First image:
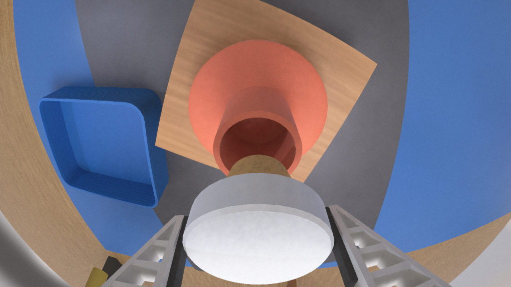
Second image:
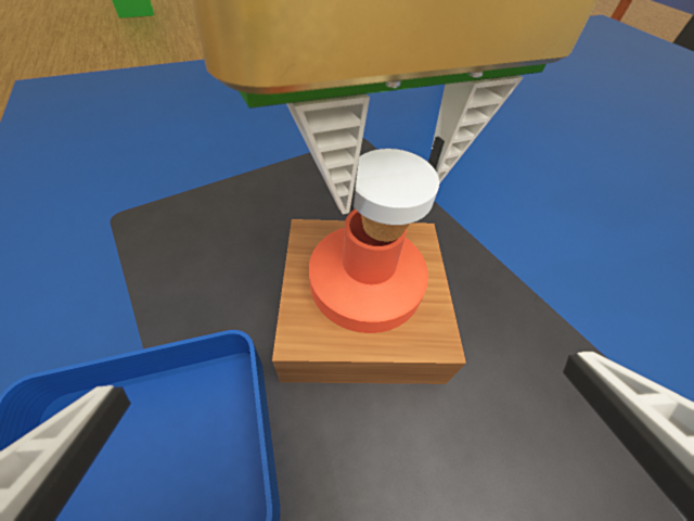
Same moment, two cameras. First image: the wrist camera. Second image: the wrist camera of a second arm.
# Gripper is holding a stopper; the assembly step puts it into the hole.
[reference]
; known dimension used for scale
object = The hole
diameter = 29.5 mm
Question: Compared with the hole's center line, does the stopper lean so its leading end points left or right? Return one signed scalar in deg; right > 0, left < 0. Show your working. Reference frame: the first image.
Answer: Leading end at [258, 179]
30 mm back along its center line: [258, 248]
If it were straight, that would be at [258, 248]
The difference has a component of 0.0 px right
At about 3.68 px/mm, that's 0.0 / 3.68 = 0.0 mm
Its rear end leans asin(0.0 / 30) = 0° that way
So: 0
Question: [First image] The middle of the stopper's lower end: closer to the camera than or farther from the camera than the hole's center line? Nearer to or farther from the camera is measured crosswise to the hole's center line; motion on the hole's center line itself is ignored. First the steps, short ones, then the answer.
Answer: The first image: leading end at [258, 179], hole at [257, 152]
The second image: leading end at [384, 225], hole at [375, 226]
Let g be the gap along the axis, d the offset away from the first image's camera, and s the offset to the right in the first image
s ≈ 0.4 mm
In the first image it looks 10.0 mm out along the axis: 0.54 g + 0.84 d = 10.0
In the second image it looks 1.1 mm out along the axis: 0.7 g - 0.6 d + 0.4 s = 1.1
Solving: g = 7.4 mm, d = 7.1 mm
So: farther
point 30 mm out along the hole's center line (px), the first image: [257, 212]
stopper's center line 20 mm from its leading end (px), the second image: [389, 196]
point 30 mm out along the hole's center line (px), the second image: [383, 183]
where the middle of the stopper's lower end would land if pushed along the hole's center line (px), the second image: [382, 234]
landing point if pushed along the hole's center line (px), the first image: [258, 167]
